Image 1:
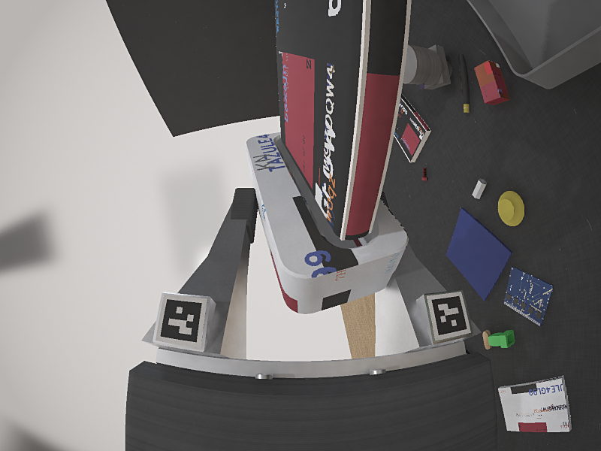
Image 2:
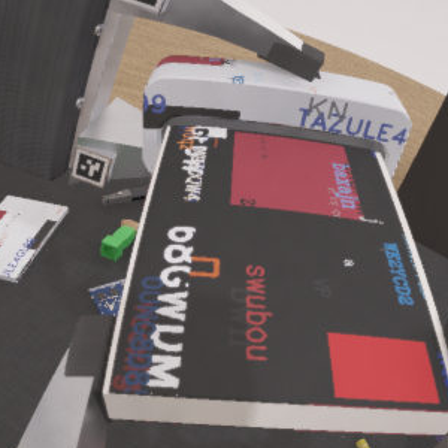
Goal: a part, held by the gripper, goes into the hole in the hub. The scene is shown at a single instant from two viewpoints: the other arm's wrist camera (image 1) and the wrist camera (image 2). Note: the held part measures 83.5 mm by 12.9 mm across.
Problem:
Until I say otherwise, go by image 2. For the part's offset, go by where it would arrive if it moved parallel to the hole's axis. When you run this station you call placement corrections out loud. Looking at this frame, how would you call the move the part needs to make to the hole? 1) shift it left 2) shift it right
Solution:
2
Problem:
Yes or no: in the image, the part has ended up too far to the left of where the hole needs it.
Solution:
Yes
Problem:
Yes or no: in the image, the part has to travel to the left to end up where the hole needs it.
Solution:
No
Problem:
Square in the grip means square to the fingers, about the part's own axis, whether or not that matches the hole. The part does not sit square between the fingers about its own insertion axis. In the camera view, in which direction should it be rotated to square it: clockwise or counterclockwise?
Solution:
Counterclockwise
